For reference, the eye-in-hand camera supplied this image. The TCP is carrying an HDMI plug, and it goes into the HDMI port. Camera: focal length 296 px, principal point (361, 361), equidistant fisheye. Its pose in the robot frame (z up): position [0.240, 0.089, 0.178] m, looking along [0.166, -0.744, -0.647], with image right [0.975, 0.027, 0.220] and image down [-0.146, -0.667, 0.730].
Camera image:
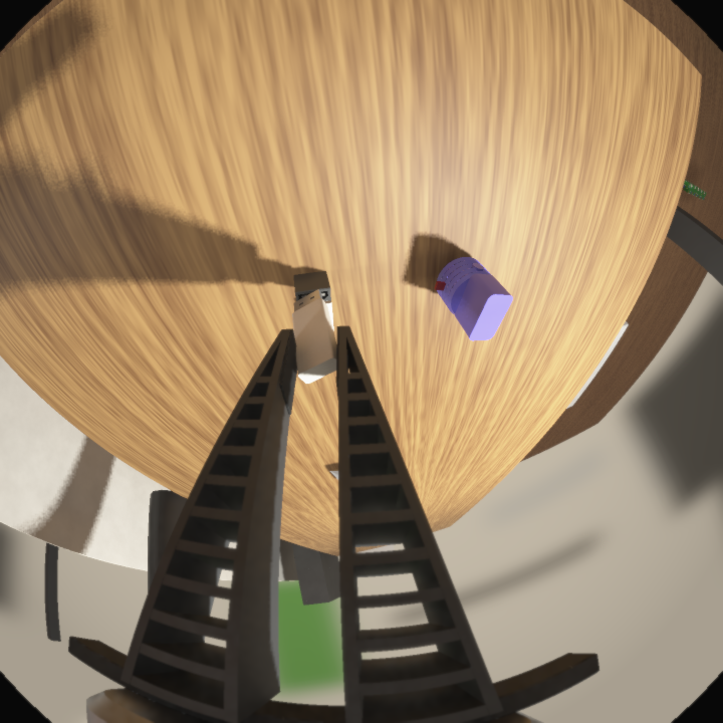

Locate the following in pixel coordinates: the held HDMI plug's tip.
(308, 298)

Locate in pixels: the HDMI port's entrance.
(313, 296)

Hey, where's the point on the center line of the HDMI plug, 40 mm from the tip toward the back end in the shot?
(317, 358)

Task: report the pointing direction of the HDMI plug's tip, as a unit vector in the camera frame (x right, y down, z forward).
[-0.22, -0.73, 0.65]

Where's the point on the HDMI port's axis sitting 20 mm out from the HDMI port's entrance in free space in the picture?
(318, 322)

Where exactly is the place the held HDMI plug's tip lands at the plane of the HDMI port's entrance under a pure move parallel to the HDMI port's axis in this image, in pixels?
(308, 297)

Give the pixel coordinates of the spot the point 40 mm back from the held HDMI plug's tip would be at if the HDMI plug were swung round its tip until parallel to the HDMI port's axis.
(317, 358)

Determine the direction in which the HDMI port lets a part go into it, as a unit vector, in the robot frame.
[0.00, 0.00, -1.00]

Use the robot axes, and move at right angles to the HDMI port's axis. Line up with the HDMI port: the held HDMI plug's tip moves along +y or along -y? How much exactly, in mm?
+y, 0.1 mm

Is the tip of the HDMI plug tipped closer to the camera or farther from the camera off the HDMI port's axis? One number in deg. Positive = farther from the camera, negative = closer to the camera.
0

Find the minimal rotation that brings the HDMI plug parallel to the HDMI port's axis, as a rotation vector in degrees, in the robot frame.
[0, 0, 0]

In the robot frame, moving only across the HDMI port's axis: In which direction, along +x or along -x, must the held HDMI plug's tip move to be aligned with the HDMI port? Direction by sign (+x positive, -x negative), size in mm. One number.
2.6

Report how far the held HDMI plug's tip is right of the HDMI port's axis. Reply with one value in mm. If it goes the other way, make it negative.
-2.6

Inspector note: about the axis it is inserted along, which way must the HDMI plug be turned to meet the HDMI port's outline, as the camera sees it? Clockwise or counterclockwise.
clockwise
